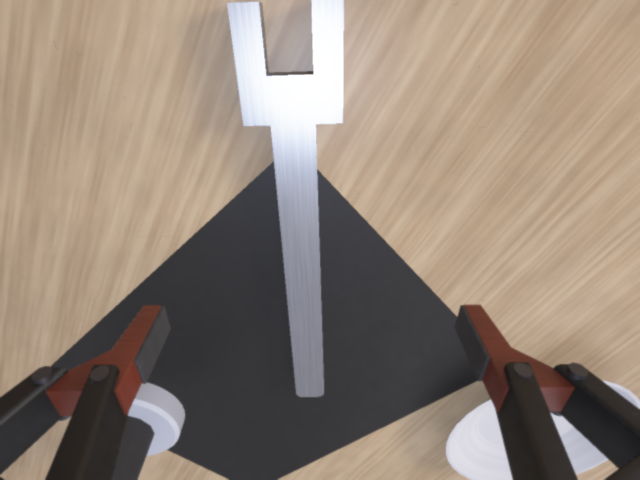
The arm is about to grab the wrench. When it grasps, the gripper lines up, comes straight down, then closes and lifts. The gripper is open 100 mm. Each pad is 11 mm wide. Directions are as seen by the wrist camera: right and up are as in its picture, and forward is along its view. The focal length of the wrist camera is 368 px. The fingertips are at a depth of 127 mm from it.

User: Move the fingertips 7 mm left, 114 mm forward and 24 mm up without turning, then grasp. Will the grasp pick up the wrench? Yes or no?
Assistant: Yes

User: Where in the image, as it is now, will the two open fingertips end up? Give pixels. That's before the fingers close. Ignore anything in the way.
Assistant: (228, 244) and (381, 244)

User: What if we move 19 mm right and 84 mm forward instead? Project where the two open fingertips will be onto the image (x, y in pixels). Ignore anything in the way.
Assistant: (261, 286) and (435, 285)

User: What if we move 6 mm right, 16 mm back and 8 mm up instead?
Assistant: (167, 301) and (496, 300)
